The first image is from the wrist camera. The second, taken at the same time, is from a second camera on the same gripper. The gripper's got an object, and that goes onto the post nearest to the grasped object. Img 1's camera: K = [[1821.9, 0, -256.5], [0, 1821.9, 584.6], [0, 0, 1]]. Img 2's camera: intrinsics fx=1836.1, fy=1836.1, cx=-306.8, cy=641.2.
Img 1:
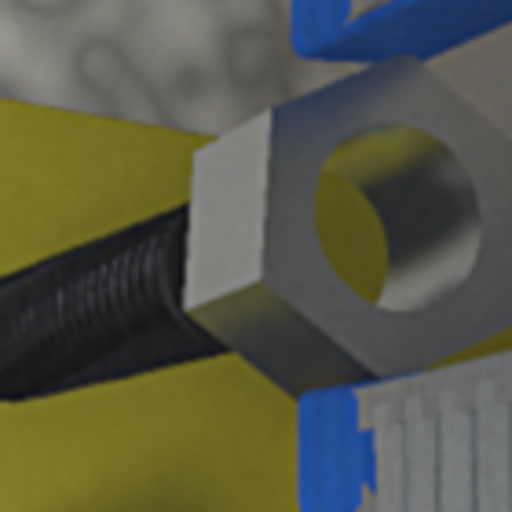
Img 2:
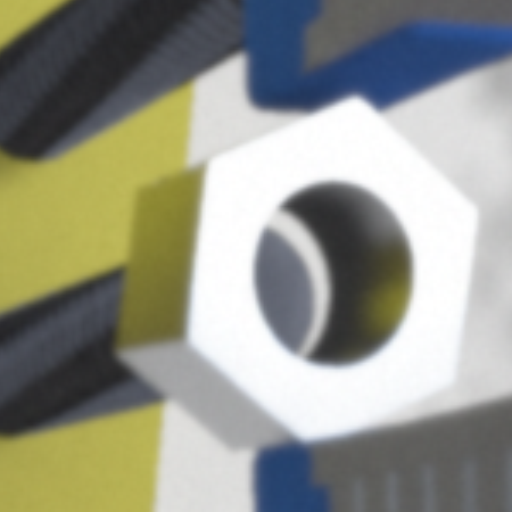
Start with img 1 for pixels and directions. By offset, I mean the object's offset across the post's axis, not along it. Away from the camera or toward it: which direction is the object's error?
Away from the camera.
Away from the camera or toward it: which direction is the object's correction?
Toward the camera.
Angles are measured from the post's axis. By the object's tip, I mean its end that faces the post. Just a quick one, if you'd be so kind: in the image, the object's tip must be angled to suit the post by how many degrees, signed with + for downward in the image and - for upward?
-3°
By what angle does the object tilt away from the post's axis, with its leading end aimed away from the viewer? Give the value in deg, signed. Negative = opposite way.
-1
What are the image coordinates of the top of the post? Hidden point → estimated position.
(234, 270)
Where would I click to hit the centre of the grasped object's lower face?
(311, 252)
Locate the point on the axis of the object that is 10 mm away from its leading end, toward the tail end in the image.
(396, 217)
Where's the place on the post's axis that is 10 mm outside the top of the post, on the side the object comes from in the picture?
(310, 246)
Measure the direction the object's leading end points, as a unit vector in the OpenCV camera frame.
[-0.25, 0.06, 0.97]
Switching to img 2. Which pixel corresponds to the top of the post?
(248, 299)
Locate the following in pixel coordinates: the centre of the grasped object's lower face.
(248, 292)
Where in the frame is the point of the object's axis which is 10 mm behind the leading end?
(333, 274)
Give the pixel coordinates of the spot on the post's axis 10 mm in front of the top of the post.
(329, 273)
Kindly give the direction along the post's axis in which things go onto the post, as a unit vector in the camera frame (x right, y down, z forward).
[-0.25, -0.01, 0.97]
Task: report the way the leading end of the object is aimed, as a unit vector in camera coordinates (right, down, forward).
[-0.25, -0.07, 0.97]
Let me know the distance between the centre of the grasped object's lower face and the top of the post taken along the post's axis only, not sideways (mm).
5 mm
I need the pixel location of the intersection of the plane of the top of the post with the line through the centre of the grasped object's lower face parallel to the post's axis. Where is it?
(210, 304)
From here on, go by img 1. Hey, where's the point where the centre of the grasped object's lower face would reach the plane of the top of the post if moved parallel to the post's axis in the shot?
(272, 264)
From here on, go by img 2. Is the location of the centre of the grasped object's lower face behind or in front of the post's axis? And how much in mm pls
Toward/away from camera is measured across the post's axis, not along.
in front, 3 mm
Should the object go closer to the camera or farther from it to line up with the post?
Farther
